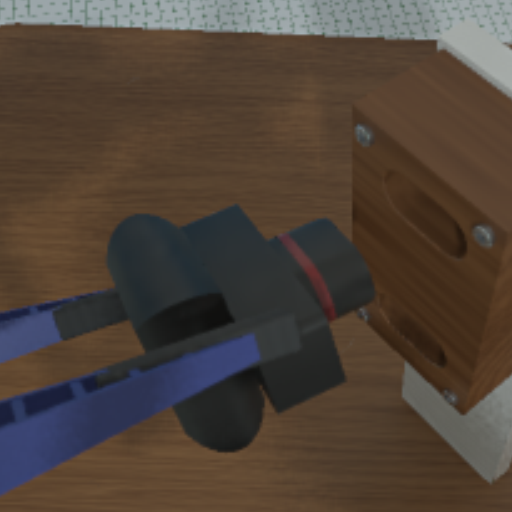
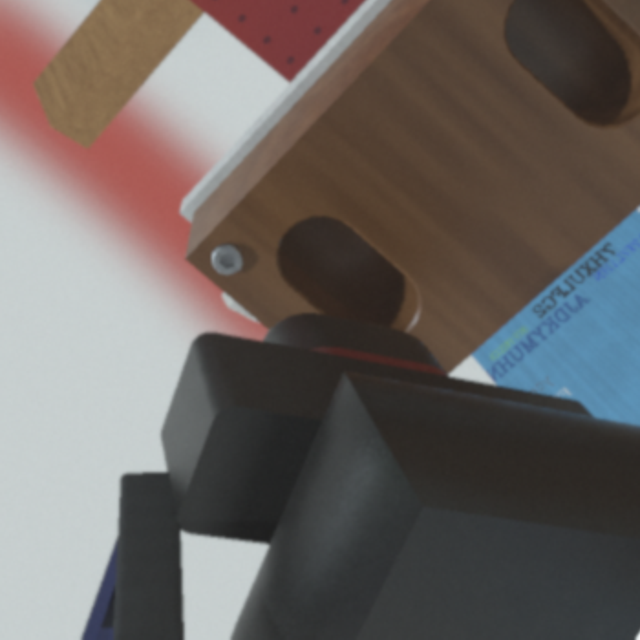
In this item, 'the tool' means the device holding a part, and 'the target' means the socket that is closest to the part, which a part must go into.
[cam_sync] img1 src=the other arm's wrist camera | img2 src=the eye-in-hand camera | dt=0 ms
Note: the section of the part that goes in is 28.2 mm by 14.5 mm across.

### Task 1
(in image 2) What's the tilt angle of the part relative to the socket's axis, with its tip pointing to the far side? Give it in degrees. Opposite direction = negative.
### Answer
-10.9

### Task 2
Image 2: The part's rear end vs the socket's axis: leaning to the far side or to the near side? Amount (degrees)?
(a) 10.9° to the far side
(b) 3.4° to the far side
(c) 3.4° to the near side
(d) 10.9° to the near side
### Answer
a

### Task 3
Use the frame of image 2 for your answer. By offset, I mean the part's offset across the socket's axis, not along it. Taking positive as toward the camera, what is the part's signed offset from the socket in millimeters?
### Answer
-2.0 mm

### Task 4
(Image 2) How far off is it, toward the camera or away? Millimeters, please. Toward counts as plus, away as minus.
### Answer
-2.0 mm

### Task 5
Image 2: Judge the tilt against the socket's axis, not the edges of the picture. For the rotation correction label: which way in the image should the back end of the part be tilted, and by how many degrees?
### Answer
Left, 9.3°

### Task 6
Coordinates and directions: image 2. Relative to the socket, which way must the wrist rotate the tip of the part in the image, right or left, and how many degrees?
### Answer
Right, 9.3 degrees

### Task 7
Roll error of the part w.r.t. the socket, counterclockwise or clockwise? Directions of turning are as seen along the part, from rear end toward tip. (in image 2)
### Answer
Counterclockwise

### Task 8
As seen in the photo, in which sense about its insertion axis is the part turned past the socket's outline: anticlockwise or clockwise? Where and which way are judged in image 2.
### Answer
anticlockwise

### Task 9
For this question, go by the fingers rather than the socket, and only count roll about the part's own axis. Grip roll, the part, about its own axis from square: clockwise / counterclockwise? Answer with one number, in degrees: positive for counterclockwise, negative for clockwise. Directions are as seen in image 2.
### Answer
-17.2
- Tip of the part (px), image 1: (348, 257)
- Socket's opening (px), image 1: (423, 215)
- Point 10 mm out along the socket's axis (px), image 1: (392, 236)
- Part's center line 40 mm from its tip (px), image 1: (181, 331)
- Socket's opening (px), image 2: (348, 281)
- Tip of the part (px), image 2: (341, 359)
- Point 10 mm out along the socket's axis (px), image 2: (356, 302)
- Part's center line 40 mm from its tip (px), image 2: (463, 570)
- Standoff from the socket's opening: 0.0242 m
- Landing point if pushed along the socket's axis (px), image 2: (325, 298)
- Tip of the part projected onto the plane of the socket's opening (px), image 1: (427, 202)

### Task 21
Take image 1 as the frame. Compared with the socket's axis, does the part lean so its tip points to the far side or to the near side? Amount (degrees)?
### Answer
Near side, 9.1°

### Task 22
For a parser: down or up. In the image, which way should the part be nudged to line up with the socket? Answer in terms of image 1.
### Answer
down

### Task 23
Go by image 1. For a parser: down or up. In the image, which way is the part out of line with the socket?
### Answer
up
